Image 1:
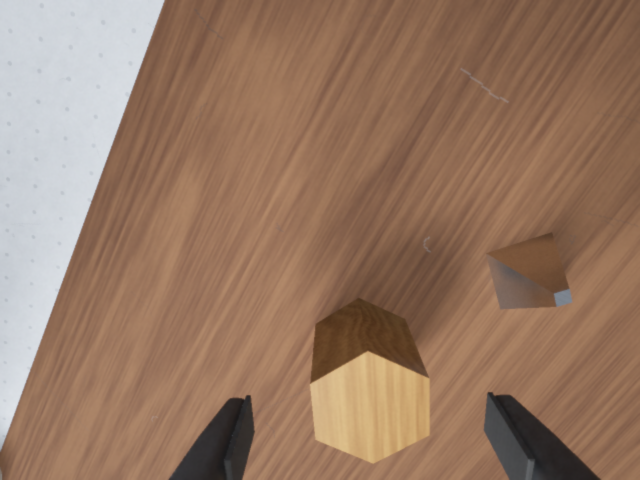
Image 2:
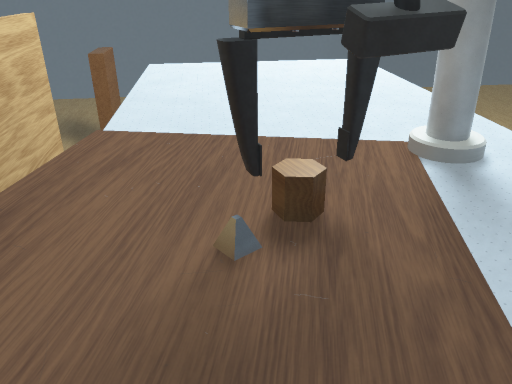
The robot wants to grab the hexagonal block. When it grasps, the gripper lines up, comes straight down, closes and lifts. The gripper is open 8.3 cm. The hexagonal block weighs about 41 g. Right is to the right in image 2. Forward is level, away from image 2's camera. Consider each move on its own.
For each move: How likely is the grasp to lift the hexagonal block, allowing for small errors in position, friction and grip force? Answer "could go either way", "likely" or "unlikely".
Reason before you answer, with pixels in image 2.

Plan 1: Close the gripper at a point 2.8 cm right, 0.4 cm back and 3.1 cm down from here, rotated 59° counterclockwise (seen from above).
Open fingertips: [330, 220] and [330, 180]
Their height above the table: 1.5 cm
Way in: clear.
The fingers overlap it by 2.9 cm from their tips.
They meet a corner or a slope.
That's too steep for friction to hold.
Answer: unlikely

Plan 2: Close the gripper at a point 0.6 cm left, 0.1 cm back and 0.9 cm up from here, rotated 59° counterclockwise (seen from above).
Open fingertips: [291, 175] and [297, 141]
Their height above the table: 5.5 cm
Way in: clear.
Between the pads: nothing. They close 1.1 cm short of it.
Answer: unlikely
